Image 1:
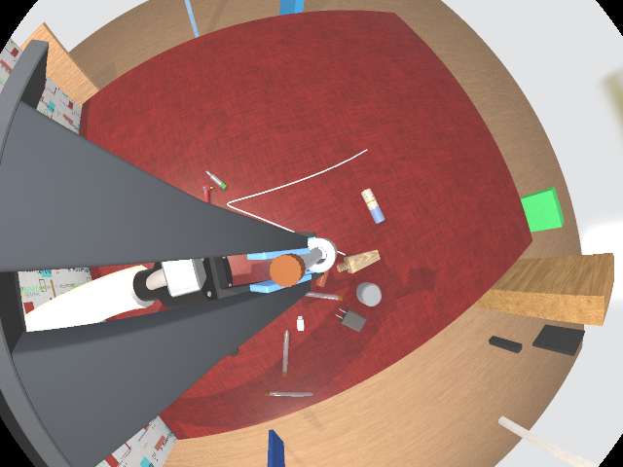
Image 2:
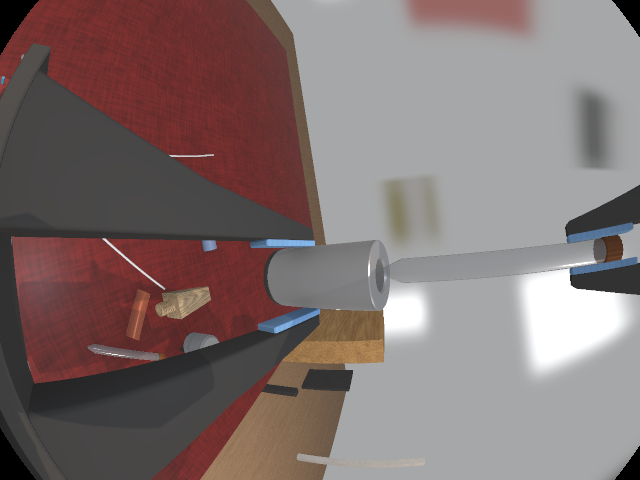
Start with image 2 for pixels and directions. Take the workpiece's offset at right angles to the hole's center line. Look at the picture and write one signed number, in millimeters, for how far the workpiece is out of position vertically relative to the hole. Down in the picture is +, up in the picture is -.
-1 mm

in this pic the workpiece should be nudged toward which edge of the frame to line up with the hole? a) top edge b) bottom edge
b

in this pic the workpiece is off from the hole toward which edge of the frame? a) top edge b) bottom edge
a
